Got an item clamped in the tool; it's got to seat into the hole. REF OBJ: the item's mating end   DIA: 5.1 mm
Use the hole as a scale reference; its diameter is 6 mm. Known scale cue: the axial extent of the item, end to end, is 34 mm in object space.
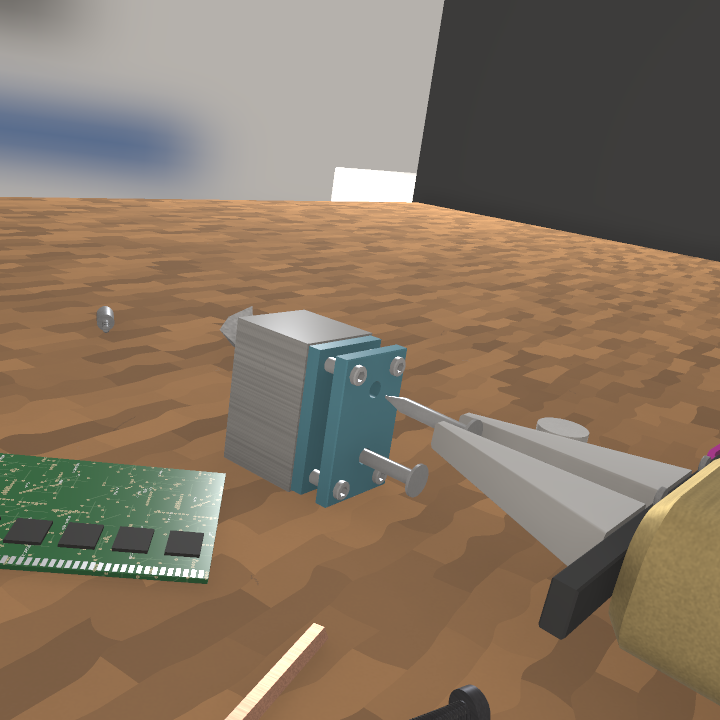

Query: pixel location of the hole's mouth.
[375, 389]
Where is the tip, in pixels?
[385, 396]
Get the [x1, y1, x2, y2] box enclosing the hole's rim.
[369, 381, 380, 398]
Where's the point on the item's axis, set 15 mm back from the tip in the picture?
[422, 413]
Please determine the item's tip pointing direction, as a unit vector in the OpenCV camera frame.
[-0.75, -0.33, 0.57]
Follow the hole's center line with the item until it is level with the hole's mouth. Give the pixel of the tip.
[373, 391]
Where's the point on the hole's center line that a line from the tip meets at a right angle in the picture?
[387, 394]
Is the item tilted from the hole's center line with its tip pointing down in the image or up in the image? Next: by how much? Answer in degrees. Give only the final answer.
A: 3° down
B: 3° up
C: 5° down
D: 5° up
B
